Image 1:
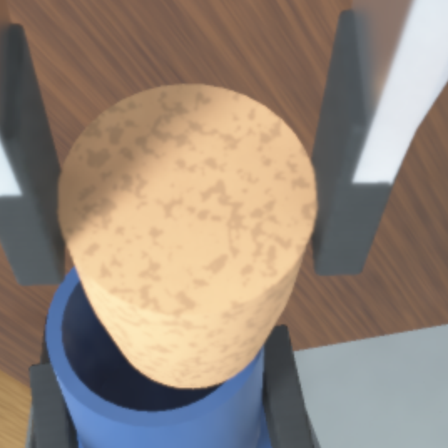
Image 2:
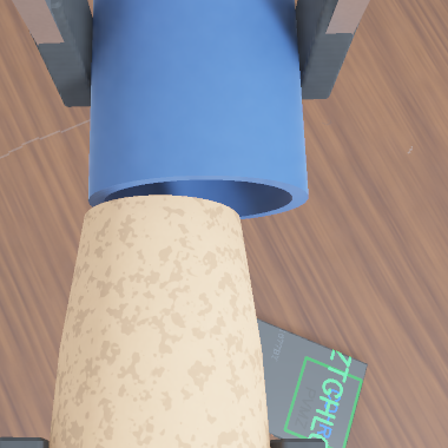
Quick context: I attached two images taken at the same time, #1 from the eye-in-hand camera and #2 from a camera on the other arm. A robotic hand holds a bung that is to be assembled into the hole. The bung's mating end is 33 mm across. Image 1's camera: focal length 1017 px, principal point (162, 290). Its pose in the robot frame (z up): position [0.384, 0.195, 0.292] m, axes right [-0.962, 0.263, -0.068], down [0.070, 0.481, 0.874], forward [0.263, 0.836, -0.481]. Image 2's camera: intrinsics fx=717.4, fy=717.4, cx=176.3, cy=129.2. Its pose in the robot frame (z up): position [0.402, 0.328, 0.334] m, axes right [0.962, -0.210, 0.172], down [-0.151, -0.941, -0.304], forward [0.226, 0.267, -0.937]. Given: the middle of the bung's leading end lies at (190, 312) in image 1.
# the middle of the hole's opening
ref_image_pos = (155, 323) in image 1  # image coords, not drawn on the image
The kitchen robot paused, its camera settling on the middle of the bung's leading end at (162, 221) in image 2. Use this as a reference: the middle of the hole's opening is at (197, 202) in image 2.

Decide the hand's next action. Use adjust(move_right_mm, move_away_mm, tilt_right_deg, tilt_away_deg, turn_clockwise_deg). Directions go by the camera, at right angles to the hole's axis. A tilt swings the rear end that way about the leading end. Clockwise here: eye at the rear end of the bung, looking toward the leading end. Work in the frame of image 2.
adjust(6.4, 0.5, 1, 7, 0)

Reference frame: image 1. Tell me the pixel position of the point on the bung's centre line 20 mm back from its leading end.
(188, 266)

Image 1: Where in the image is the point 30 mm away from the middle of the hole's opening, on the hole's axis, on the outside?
(141, 233)

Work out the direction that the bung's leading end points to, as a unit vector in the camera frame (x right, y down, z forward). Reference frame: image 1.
[0.04, 0.38, 0.92]

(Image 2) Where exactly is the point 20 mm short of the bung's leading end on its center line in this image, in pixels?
(160, 337)

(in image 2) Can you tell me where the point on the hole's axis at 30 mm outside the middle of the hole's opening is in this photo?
(201, 379)

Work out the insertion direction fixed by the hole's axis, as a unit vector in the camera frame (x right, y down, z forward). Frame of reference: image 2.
[-0.01, -0.95, 0.31]

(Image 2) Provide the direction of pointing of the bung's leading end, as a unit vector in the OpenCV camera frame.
[0.00, -0.91, 0.42]

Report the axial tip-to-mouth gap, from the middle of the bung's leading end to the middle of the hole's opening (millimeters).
3

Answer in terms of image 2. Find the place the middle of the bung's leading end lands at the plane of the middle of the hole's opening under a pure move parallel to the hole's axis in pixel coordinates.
(162, 202)

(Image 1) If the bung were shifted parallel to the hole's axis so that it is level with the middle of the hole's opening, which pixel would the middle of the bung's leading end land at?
(191, 321)

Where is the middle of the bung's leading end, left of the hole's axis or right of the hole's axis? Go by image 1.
Right
